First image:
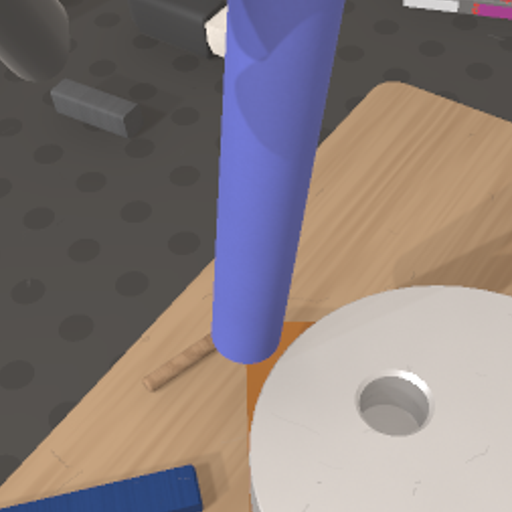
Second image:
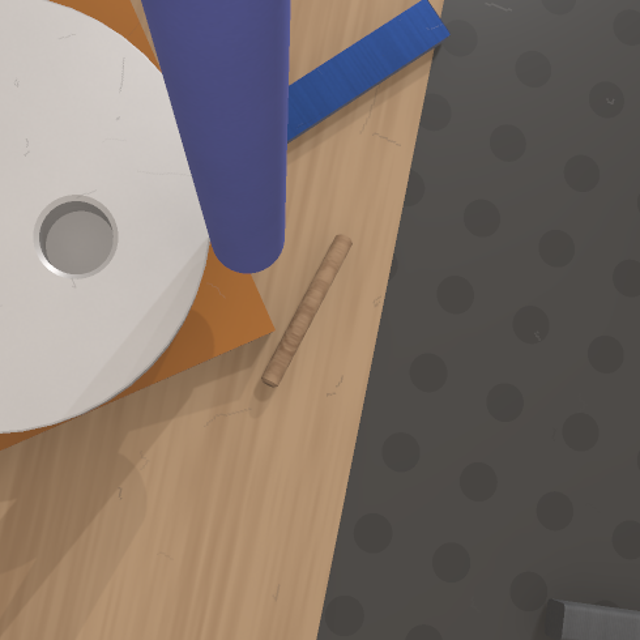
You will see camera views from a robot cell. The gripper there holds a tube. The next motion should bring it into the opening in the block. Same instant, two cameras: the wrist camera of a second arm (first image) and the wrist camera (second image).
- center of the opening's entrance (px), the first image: (395, 402)
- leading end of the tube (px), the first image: (246, 334)
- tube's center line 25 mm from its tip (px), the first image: (253, 273)
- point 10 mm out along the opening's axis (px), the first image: (401, 378)
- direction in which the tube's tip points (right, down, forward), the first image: [-0.16, 0.44, 0.88]
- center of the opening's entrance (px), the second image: (75, 236)
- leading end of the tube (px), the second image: (247, 237)
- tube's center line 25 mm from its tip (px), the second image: (243, 207)
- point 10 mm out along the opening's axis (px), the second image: (71, 229)
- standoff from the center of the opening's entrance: 6.2 mm
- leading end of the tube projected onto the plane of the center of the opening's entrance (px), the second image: (245, 241)
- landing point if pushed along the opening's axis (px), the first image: (246, 349)
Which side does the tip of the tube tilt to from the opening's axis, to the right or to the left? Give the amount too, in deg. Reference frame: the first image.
5 degrees left
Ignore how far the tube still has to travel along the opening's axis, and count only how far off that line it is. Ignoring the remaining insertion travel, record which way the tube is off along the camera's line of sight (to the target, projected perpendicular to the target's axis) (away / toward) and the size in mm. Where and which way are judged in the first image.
Away, 10.7 mm
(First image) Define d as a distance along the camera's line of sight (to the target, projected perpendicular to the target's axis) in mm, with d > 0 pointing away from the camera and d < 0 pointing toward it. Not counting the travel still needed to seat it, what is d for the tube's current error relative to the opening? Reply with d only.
10.7
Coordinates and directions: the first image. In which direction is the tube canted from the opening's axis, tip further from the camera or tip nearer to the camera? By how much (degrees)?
6 degrees further
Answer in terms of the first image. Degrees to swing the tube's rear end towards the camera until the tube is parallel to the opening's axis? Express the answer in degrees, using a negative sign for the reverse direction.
-6
